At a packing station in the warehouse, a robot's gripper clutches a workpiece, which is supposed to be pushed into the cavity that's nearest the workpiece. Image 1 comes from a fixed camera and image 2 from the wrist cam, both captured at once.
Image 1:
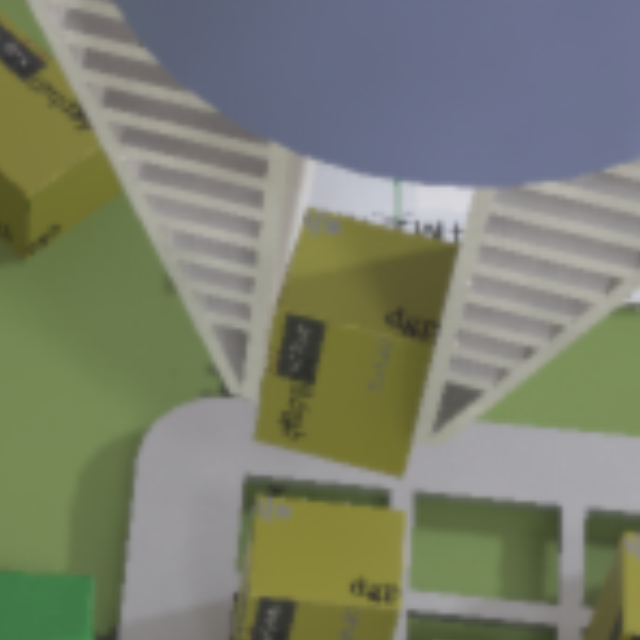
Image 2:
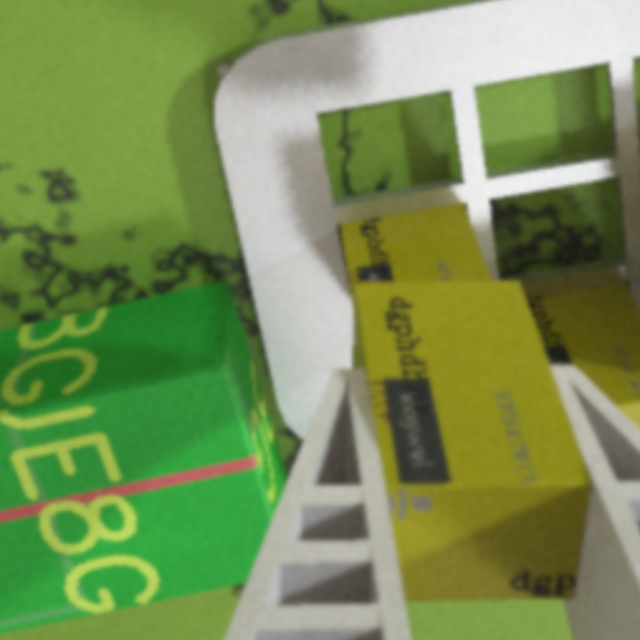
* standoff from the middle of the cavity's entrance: 0.0356 m
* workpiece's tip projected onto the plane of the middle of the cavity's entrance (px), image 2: (394, 180)

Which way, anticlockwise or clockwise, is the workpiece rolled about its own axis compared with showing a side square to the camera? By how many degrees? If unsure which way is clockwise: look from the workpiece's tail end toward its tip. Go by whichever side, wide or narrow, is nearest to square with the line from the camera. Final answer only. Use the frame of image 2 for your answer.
clockwise, 14°
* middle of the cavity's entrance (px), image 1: (314, 530)
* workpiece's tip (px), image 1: (342, 411)
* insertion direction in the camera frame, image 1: [0.01, 0.44, 0.90]
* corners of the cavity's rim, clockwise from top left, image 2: (315, 113), (451, 88), (465, 184), (333, 207)
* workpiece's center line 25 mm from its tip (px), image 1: (366, 297)
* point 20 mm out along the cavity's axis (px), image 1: (332, 447)
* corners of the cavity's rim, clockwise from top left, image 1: (243, 473), (391, 488), (385, 588), (235, 573)

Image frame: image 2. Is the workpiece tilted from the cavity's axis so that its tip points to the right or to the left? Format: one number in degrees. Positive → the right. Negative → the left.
+1

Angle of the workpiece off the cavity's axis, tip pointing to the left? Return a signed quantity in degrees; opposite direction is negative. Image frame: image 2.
-1

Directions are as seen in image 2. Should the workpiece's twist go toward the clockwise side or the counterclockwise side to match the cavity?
counterclockwise

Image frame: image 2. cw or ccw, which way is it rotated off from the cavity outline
cw

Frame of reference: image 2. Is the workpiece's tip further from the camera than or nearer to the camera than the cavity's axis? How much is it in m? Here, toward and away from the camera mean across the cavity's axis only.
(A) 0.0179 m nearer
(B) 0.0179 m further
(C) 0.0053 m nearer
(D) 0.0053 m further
D
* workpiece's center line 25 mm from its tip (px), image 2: (473, 507)
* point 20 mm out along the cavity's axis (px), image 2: (410, 222)
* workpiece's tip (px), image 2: (432, 332)
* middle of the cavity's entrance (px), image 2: (391, 149)
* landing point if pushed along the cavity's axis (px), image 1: (309, 563)

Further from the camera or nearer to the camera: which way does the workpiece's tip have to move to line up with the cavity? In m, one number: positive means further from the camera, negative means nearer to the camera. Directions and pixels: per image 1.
+0.0053
